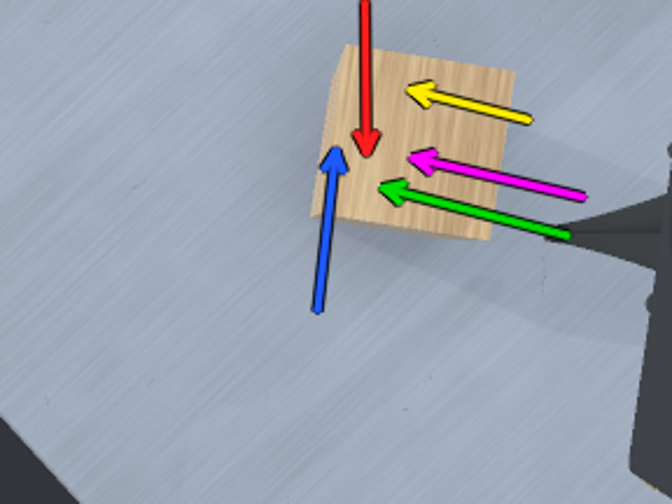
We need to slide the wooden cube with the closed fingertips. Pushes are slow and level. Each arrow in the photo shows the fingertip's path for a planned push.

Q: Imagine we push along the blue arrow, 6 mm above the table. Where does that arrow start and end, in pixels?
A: From (317, 310) to (335, 151)

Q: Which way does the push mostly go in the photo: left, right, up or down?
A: up

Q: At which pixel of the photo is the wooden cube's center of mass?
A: (401, 152)

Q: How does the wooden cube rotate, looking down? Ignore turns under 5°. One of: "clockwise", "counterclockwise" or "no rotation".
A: clockwise
